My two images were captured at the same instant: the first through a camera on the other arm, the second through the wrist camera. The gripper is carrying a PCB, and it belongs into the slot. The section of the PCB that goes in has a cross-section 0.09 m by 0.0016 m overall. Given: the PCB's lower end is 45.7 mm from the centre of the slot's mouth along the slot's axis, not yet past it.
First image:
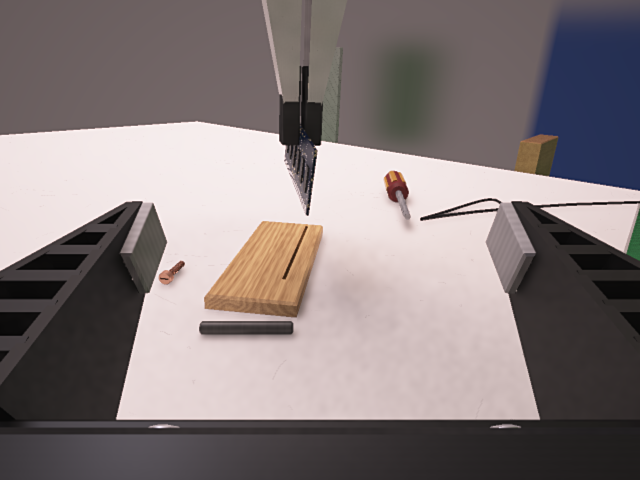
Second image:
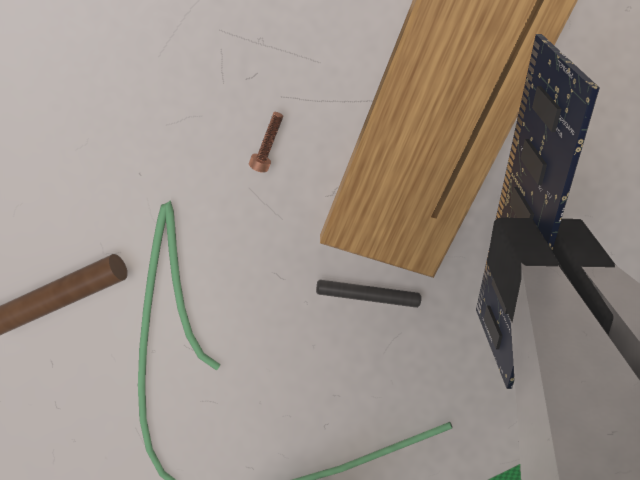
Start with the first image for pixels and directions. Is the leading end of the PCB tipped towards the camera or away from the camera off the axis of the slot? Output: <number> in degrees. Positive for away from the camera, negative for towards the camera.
6
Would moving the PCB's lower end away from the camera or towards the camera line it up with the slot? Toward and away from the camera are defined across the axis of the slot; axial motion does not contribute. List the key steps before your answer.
The first image: leading end at (294, 184), slot at (297, 248)
The second image: leading end at (503, 191), slot at (488, 106)
Let g be the gap along the axis, d the offset away from the first image's camera, and s the offset to the right in the first image
s ≈ -2.4 mm
In the first image it looks 38.0 mm out along the axis: 0.92 g + 0.38 d = 38.0
In the second image it looks -10.0 mm across the axis (right is positive): 0.76 d + 0.65 s = -10.0
Solving: g = 45.9 mm, d = -11.1 mm
Answer: Away
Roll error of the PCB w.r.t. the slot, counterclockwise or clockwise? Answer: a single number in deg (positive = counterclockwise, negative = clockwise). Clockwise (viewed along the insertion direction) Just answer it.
18
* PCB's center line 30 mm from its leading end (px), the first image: (300, 133)
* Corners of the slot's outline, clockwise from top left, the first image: (305, 226), (308, 227), (286, 278), (282, 277)
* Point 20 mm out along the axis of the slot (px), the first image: (297, 219)
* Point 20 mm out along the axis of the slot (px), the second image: (502, 126)
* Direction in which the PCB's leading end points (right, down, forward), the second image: [-0.06, -0.59, 0.81]
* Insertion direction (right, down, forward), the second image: [0.01, -0.49, 0.87]
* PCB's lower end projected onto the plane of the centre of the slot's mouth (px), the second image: (471, 135)
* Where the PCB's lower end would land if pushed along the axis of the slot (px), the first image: (293, 255)
